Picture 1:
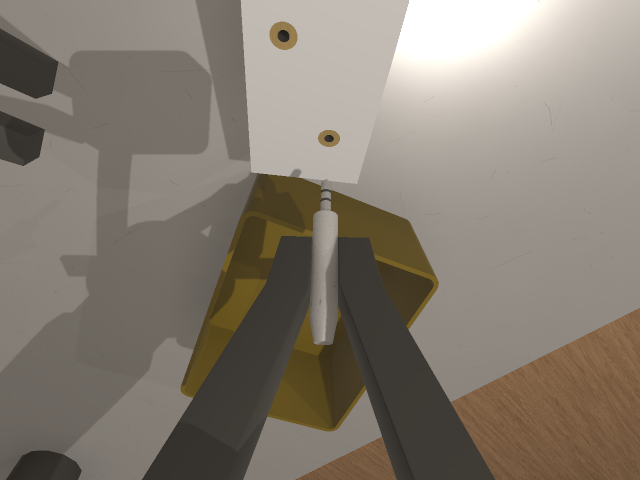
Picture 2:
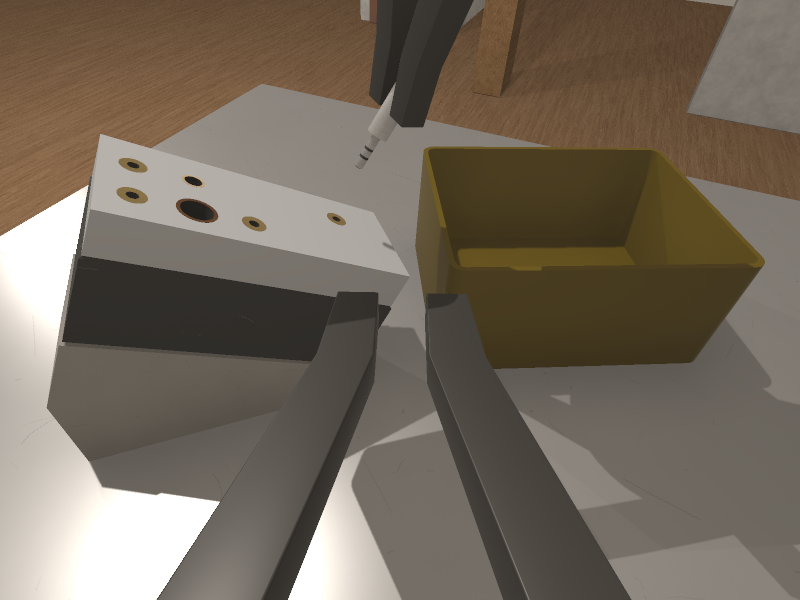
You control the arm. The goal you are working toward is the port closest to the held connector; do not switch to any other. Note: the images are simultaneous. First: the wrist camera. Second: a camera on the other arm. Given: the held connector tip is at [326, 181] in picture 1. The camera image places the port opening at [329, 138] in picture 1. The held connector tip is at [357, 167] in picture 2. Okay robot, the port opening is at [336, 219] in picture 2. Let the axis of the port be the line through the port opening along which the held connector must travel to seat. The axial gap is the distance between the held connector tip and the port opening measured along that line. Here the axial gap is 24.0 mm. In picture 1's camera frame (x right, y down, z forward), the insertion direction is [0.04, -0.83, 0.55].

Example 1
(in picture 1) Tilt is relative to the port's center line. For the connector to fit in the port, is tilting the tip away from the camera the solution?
Yes
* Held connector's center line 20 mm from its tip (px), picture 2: [385, 120]
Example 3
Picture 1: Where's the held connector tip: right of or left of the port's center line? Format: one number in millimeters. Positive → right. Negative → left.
0
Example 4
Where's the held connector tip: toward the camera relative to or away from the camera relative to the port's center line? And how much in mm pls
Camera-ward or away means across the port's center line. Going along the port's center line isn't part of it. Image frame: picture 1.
Toward, 2 mm
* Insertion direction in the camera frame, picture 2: [-0.47, 0.74, 0.49]
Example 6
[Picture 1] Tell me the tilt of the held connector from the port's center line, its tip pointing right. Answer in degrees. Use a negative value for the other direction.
-1
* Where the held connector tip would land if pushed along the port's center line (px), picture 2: [332, 218]
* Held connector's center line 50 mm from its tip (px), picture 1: [323, 325]
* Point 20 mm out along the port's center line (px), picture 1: [327, 177]
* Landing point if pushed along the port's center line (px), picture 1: [328, 134]
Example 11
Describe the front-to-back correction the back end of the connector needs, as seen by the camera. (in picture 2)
Leaning toward the camera
